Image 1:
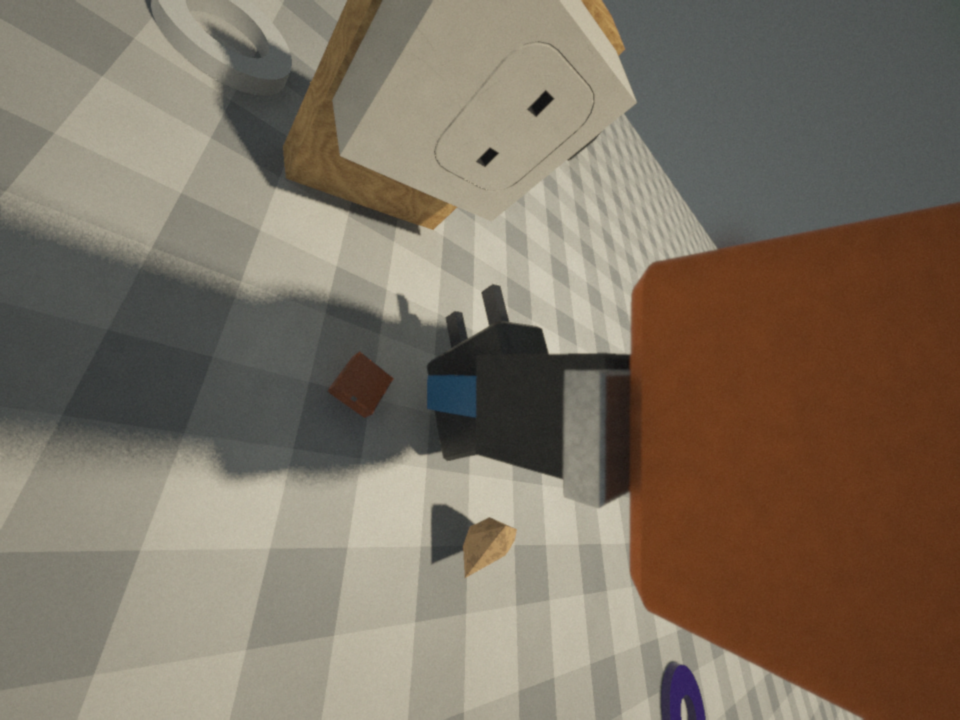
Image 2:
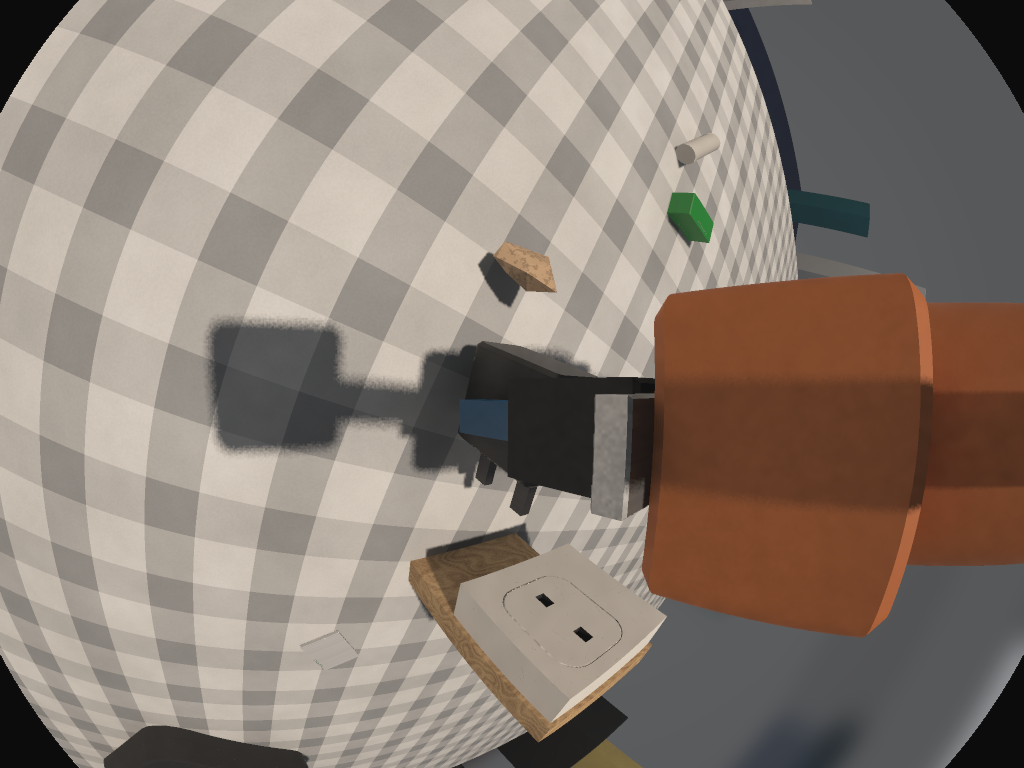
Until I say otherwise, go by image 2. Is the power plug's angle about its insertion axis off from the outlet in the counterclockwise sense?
Yes.
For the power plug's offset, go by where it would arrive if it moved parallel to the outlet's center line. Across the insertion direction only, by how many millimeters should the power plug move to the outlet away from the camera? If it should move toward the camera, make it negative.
-16.2 mm
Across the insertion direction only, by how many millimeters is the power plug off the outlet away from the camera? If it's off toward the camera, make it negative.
+16.2 mm
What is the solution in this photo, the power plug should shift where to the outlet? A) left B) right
B
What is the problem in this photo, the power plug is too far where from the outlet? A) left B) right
A
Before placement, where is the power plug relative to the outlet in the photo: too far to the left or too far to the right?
It's too far to the left.
